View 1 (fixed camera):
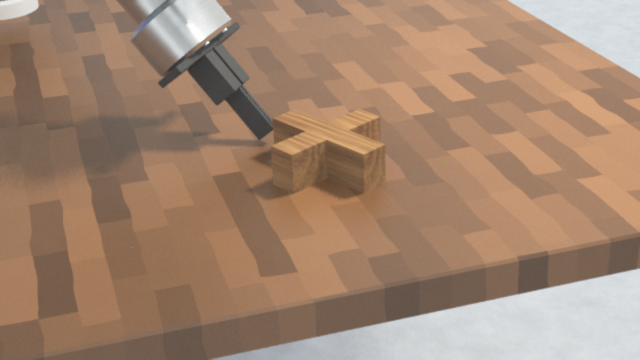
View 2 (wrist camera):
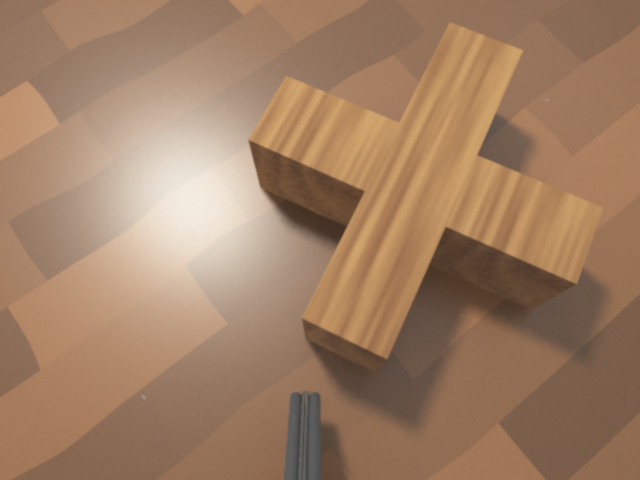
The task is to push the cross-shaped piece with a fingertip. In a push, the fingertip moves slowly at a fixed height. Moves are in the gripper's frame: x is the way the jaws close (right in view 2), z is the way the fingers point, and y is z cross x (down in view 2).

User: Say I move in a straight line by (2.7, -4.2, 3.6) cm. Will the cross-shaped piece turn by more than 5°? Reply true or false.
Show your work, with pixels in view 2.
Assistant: The push goes from (305, 419) to (393, 231).
In view 2, it goes mostly up.
The center of mass is at (412, 196). Projected to the push's height, it's at (408, 206).
The push's line passes through the center of mass.
Pushing up, through the center of mass, slides it with almost no turn.
Answer: false

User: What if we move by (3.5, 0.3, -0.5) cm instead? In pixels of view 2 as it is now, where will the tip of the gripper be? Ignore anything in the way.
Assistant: (434, 439)

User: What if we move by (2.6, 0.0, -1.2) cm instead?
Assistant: (406, 451)
